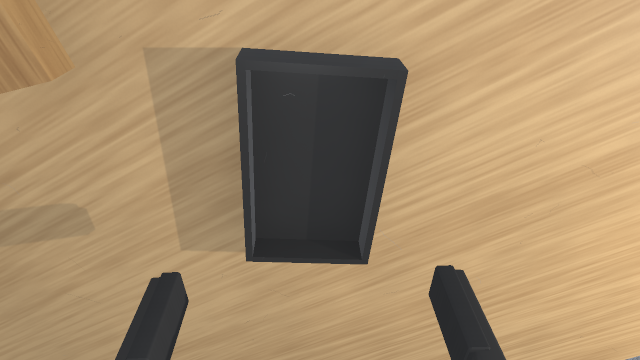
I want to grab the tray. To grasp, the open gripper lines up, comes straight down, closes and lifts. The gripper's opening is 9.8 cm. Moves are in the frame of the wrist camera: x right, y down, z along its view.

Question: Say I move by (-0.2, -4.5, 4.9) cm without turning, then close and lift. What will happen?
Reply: It's held firmly, and lifts cleanly.
